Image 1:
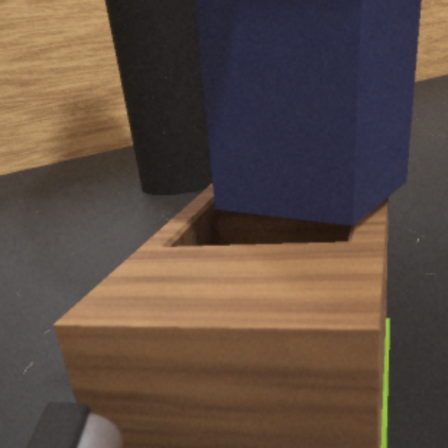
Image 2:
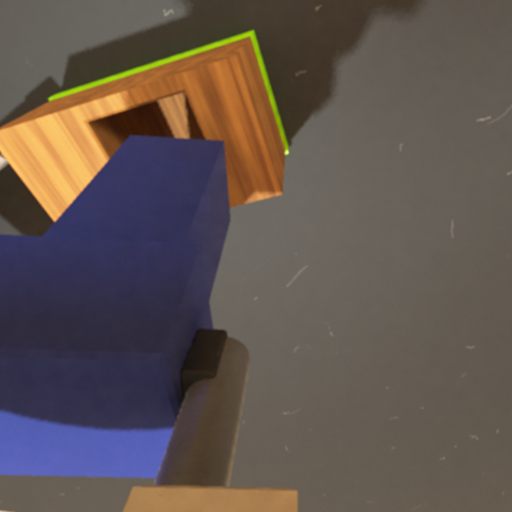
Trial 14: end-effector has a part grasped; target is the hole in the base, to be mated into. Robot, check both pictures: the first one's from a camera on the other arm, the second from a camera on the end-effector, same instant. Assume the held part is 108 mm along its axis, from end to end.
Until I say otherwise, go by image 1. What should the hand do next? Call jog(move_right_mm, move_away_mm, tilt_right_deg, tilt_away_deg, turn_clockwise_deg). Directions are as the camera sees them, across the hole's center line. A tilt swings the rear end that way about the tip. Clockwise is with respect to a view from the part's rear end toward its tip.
jog(-10.7, -4.4, -2, 2, -18)
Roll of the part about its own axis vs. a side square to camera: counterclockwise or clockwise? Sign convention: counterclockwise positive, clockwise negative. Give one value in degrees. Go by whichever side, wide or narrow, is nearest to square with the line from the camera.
-25.7
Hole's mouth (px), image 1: (270, 215)
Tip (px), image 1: (313, 195)
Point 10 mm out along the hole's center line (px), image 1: (266, 173)
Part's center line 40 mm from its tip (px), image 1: (312, 4)
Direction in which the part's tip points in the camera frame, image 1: [0.08, 0.86, 0.51]
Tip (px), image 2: (184, 180)
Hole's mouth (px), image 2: (160, 159)
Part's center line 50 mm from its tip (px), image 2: (147, 255)
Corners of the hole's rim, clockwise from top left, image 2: (86, 122), (183, 92), (226, 191), (141, 213)
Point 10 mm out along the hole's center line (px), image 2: (153, 169)
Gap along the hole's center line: 2.8 mm
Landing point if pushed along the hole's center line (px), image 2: (185, 177)
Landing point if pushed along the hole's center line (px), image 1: (313, 206)
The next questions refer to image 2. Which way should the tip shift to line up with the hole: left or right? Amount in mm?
Left, 8.5 mm
